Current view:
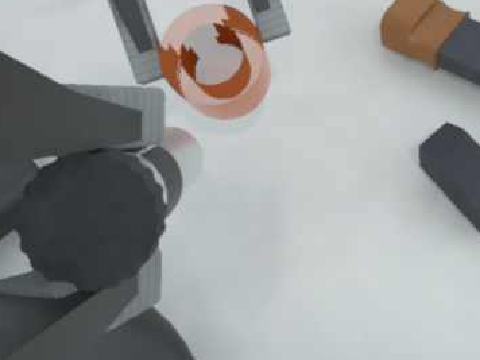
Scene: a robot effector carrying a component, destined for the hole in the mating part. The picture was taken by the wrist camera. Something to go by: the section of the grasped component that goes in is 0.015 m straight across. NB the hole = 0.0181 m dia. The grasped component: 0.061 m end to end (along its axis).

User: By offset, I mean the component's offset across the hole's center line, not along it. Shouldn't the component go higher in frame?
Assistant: Yes

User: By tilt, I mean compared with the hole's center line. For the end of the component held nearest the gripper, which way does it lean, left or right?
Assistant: right

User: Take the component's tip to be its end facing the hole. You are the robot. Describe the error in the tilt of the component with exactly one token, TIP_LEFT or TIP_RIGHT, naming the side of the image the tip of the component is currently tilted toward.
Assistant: TIP_LEFT

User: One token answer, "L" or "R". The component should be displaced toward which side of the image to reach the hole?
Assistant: R

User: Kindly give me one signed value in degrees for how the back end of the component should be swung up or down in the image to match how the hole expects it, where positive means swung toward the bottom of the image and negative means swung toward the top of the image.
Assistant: -12°

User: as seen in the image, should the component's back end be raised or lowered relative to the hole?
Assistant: it should be raised.

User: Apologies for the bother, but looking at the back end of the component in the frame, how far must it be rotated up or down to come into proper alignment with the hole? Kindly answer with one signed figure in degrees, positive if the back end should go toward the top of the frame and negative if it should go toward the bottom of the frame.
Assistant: +12°
